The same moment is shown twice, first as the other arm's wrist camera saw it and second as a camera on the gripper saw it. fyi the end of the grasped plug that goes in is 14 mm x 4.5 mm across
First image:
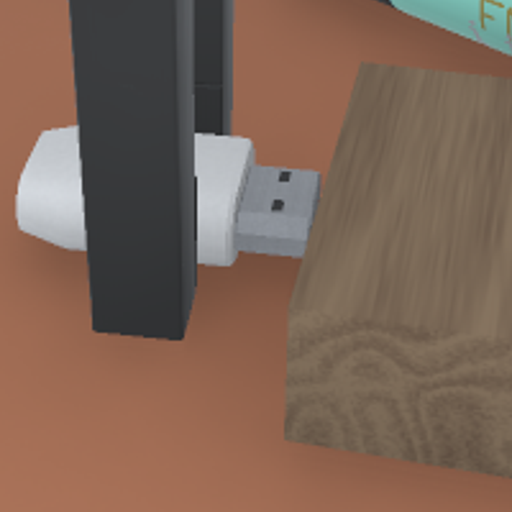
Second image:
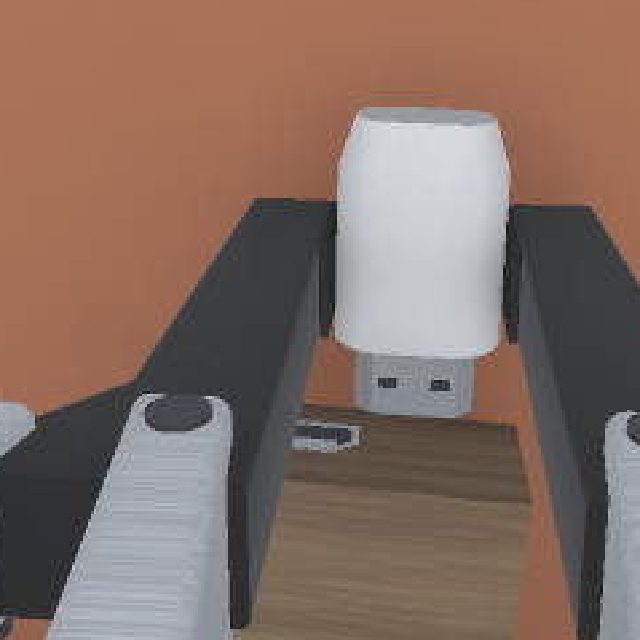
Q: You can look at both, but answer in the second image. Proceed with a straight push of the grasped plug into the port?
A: No. Tilt the grasped plug's tail end 3° right, pivoting on its tip. Move the grasped plug 14 mm left and 3 mm closer to the camera. Then slide it straight in.
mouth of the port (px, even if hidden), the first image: x=321, y=258
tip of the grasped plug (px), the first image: x=315, y=209
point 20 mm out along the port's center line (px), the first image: x=151, y=234
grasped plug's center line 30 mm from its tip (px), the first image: x=79, y=184
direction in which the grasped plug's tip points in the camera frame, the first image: [0.98, 0.09, -0.17]
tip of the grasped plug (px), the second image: x=412, y=408
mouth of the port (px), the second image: x=291, y=433
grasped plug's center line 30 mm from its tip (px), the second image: x=424, y=167
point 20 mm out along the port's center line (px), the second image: x=302, y=275
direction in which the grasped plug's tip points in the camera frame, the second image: [-0.03, 0.97, 0.26]
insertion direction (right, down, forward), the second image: [-0.08, 0.96, 0.26]
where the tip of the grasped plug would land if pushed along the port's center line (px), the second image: x=410, y=430
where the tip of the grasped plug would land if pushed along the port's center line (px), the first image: x=339, y=212
